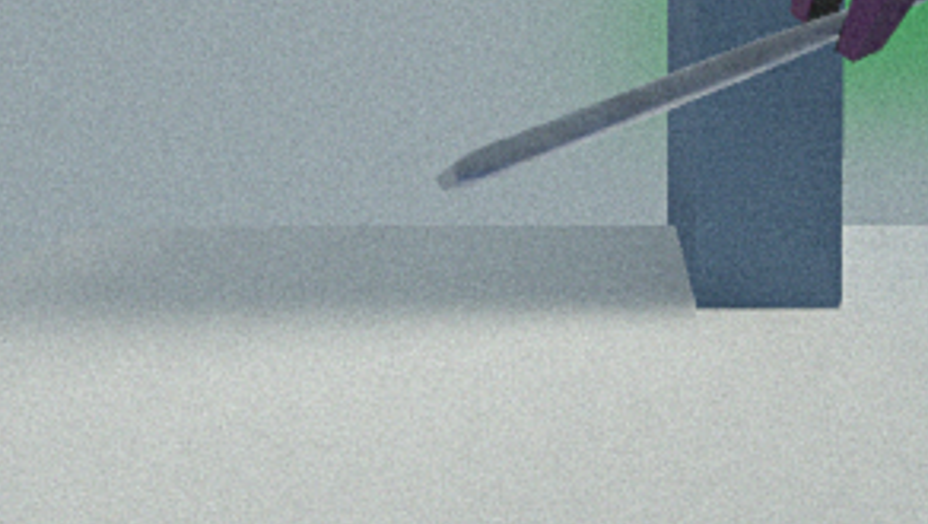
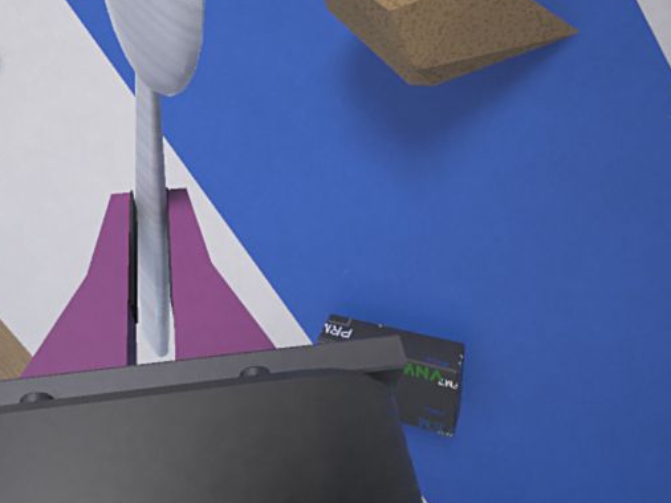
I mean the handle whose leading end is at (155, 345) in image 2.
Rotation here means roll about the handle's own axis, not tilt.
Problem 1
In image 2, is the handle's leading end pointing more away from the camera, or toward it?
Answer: Away
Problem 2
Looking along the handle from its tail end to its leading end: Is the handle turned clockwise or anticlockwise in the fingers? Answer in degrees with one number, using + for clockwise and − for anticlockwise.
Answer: -31.3
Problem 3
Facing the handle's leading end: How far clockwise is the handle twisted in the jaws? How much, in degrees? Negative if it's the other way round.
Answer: 31.3
